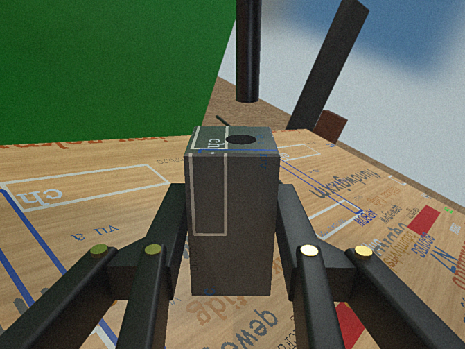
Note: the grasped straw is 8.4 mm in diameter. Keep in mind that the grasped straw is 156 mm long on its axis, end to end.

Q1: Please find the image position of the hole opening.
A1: (240, 139)
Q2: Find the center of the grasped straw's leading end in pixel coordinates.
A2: (247, 100)
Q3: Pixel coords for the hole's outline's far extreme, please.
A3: (241, 134)
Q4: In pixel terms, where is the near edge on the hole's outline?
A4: (240, 144)
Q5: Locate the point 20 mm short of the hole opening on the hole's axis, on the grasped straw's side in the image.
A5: (241, 85)
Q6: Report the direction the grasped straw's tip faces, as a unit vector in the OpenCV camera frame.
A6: [0.01, 0.89, 0.46]
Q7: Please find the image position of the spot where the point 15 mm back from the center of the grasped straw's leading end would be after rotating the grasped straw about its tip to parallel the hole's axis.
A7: (248, 56)
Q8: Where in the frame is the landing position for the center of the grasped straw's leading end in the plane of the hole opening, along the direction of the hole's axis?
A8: (246, 139)
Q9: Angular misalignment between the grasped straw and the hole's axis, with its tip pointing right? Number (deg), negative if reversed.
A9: 1
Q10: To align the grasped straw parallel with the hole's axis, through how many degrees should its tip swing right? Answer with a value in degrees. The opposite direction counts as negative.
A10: -1
